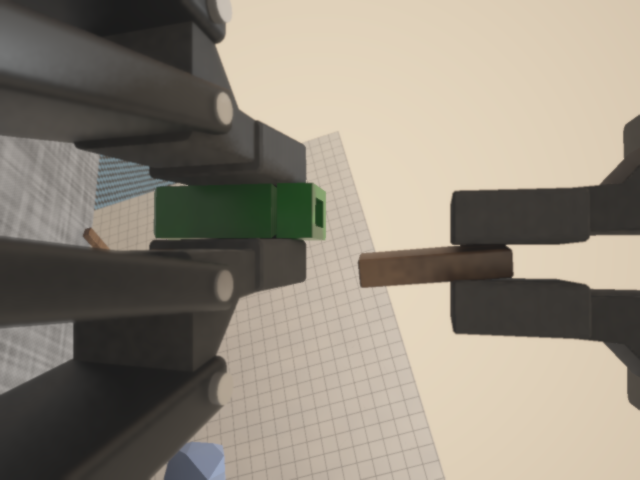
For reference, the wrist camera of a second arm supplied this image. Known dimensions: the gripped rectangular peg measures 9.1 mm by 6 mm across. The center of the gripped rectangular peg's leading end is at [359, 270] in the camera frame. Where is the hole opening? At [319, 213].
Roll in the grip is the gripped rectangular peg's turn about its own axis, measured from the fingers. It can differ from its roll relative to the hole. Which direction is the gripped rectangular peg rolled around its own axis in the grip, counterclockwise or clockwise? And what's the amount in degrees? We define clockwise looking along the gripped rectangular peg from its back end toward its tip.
counterclockwise, 11°

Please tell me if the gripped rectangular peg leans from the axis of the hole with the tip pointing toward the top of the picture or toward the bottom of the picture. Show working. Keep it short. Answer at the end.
Tip at [359, 270]
30 mm back along its center line: [506, 259]
If it were straight, that would be at [508, 271]
The difference has a component of 12.3 px toward the top of the picture
At about 4.94 px/mm, that's 12.3 / 4.94 = 2.5 mm
Its back end leans asin(2.5 / 30) = 5° that way, so its tip points toward the bottom of the picture
So: down

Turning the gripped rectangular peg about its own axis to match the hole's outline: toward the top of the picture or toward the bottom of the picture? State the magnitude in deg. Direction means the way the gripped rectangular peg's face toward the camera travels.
up, 11°

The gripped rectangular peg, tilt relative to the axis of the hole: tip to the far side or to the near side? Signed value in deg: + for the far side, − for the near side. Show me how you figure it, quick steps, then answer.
Tip at [359, 270]
30 mm back along its center line: [506, 259]
If it were straight, that would be at [508, 271]
The difference has a component of 1.3 px to the far side
At about 0.91 px/mm, that's 1.3 / 0.91 = 1.4 mm
Its back end leans asin(1.4 / 30) = 3° that way, so its tip points to the near side
So: -3

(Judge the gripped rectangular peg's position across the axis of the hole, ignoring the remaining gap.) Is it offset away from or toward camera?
Toward

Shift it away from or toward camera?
Away

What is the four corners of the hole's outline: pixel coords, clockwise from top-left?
[315, 196], [323, 201], [323, 228], [315, 225]

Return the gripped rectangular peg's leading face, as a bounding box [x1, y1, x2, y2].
[357, 252, 362, 289]

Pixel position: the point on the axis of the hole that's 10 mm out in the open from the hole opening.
[364, 212]

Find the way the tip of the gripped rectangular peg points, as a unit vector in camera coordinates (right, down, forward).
[-0.98, 0.08, 0.15]

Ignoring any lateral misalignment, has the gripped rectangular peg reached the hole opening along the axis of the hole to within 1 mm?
no

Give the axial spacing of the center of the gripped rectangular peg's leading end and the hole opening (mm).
9.3 mm

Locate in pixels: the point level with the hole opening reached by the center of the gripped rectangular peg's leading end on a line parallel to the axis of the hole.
[317, 269]
